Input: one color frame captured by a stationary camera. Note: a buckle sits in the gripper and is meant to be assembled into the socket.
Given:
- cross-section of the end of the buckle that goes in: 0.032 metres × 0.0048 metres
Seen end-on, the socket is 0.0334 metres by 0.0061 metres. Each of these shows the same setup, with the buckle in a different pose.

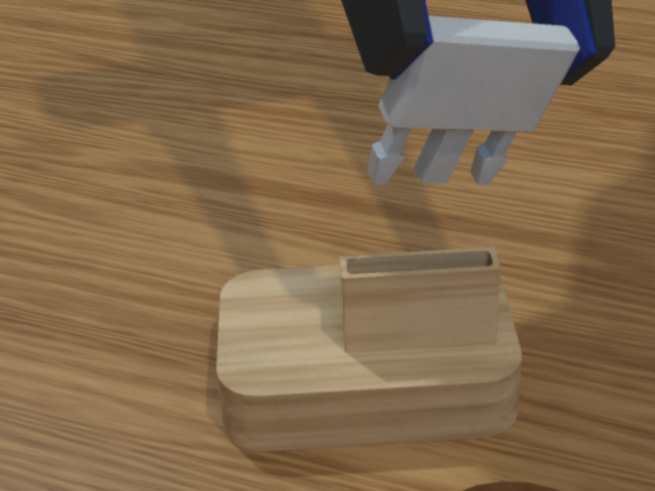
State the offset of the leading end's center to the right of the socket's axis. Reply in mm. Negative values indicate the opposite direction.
2.1
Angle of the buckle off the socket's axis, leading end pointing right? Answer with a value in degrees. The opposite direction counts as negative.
-20
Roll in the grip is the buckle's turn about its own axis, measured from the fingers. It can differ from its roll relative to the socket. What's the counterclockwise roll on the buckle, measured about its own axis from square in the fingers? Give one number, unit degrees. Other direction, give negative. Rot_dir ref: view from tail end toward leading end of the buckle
0
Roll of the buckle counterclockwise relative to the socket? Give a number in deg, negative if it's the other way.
18
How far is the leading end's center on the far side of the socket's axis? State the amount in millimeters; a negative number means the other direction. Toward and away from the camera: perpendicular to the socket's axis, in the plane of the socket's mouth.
-1.9
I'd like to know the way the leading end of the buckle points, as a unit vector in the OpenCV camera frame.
[-0.31, 0.69, 0.66]
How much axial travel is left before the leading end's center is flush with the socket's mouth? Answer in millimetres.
24.0 mm

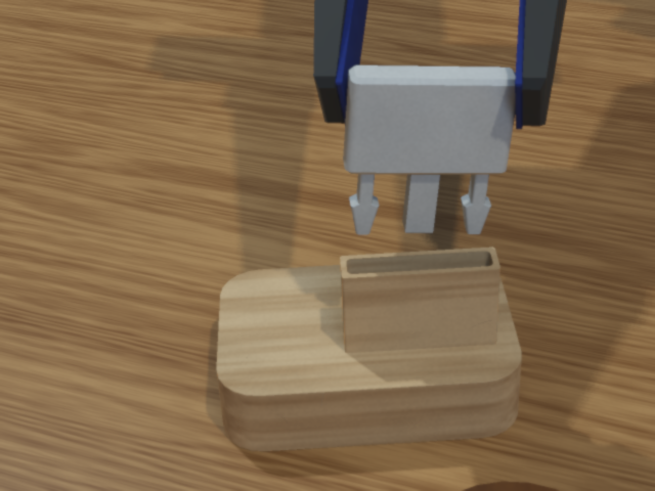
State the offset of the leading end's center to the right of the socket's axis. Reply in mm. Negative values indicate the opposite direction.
-0.5
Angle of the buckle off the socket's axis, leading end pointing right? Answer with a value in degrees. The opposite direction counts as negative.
-5
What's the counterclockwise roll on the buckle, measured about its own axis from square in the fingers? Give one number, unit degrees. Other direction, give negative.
15
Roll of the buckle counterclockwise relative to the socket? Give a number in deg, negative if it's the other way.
2
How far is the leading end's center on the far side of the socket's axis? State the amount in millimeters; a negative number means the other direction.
4.4
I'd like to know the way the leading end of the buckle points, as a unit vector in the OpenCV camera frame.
[-0.06, 0.83, 0.56]
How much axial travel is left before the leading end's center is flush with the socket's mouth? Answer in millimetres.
6.4 mm

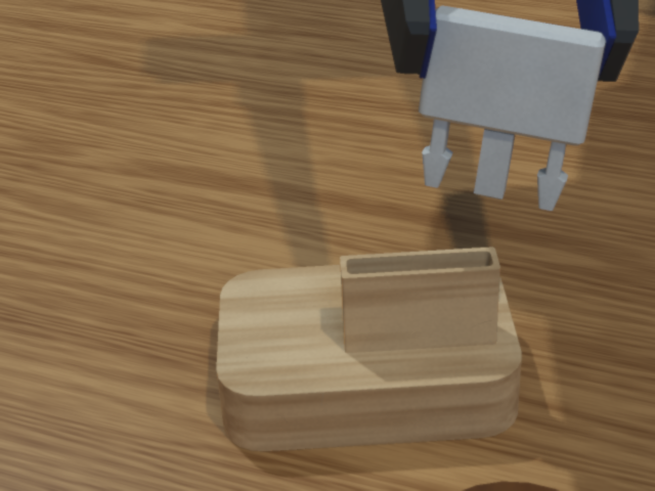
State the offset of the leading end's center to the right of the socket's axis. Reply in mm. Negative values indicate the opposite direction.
15.4
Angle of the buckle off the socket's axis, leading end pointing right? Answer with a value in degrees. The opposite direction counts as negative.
-7
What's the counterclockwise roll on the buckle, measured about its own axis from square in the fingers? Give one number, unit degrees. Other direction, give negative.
-19
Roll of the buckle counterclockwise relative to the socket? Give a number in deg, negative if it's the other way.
-19
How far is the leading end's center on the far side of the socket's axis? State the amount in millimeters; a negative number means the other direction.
3.2
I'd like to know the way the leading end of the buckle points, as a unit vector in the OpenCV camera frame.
[-0.09, 0.87, 0.48]
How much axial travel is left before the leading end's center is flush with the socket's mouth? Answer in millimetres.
16.9 mm

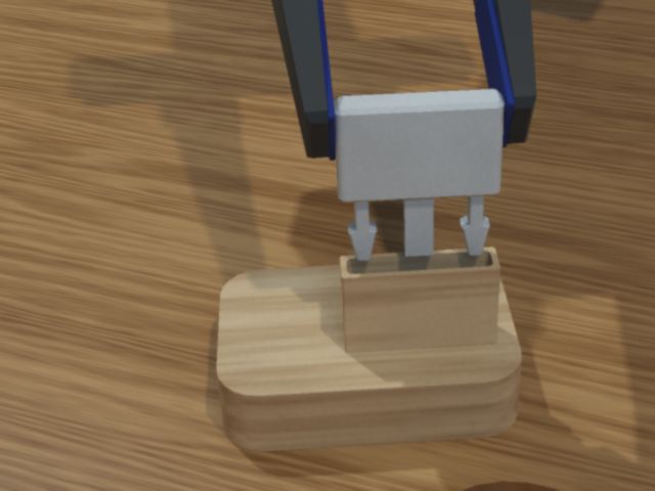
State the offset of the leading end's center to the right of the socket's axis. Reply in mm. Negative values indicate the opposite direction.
-0.2
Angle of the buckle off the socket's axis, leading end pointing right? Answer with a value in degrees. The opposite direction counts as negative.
0
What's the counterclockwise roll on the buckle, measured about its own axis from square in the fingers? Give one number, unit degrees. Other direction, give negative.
-3
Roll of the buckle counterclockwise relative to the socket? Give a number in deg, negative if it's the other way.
-1
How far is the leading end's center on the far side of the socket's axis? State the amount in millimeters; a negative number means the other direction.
2.9
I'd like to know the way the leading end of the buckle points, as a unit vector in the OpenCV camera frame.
[0.04, 0.82, 0.57]
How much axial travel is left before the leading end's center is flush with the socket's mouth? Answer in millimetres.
0.9 mm

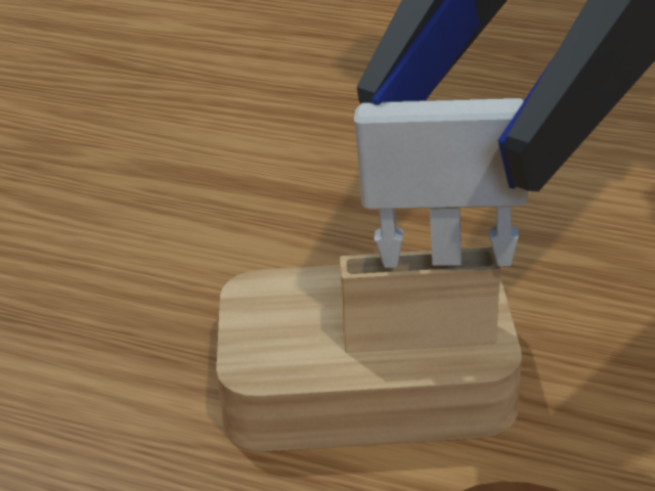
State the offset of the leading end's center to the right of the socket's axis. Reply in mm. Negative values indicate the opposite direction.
6.3
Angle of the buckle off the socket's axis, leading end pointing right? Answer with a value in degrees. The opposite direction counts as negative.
3
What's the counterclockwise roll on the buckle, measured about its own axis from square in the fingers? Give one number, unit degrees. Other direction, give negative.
31
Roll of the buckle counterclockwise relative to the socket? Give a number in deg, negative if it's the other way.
-9
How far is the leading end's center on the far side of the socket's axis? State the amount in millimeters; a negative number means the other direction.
-1.3
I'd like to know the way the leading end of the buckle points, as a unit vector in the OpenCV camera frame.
[0.09, 0.81, 0.57]
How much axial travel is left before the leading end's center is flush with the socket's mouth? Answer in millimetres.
1.6 mm

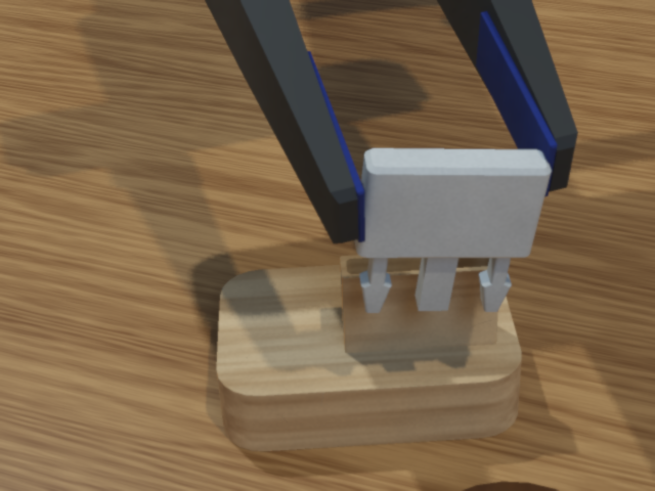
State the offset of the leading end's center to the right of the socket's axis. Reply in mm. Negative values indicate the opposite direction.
2.7
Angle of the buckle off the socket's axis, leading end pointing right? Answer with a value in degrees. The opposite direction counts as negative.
-7
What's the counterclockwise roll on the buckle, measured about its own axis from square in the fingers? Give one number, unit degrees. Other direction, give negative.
-10
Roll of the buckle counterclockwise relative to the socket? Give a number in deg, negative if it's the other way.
3
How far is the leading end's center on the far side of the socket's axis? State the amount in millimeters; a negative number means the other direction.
-19.7
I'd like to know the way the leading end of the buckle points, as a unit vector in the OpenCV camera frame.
[-0.08, 0.74, 0.66]
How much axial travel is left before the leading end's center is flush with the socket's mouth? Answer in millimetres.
3.0 mm

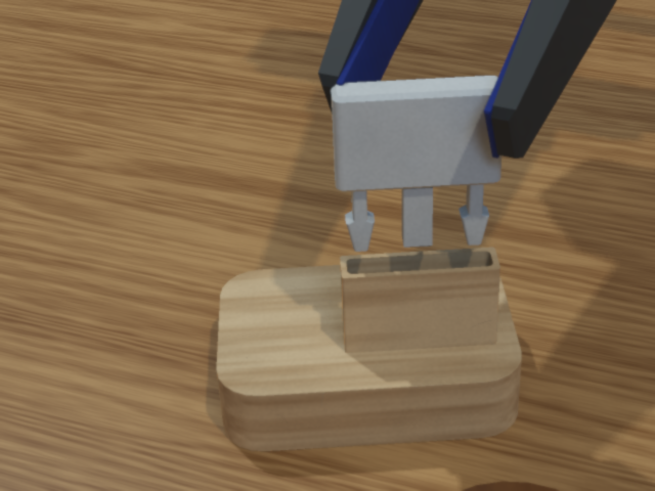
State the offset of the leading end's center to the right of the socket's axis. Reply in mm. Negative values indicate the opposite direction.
-0.6
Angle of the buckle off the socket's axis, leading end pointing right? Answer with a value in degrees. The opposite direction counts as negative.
0
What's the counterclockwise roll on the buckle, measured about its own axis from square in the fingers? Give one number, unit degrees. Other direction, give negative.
29
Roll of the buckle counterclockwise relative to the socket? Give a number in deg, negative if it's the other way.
0
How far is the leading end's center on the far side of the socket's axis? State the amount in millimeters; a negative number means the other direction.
0.3
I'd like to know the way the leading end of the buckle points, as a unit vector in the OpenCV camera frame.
[0.03, 0.82, 0.57]
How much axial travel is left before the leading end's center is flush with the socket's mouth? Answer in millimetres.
5.4 mm

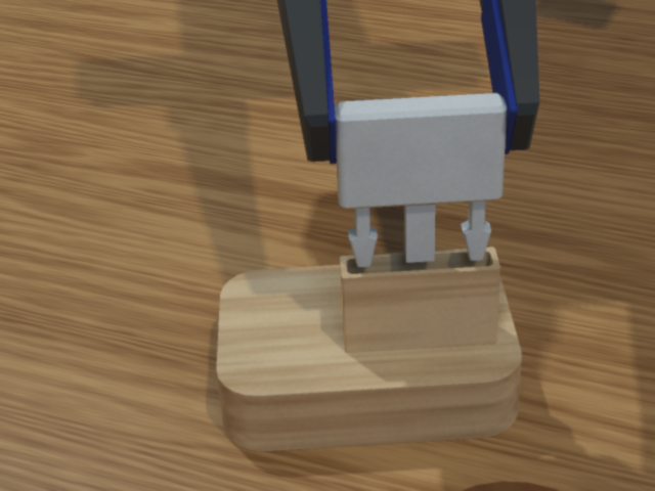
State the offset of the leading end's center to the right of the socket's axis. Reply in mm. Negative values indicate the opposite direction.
0.0
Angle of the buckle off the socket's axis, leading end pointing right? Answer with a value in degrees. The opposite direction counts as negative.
0
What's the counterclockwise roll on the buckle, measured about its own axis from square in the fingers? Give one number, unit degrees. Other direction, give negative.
0
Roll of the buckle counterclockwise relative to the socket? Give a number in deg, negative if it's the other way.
0
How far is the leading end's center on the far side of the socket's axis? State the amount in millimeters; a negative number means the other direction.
0.0
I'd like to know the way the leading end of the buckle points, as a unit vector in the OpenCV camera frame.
[0.04, 0.82, 0.57]
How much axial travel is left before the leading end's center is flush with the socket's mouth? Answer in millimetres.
1.4 mm
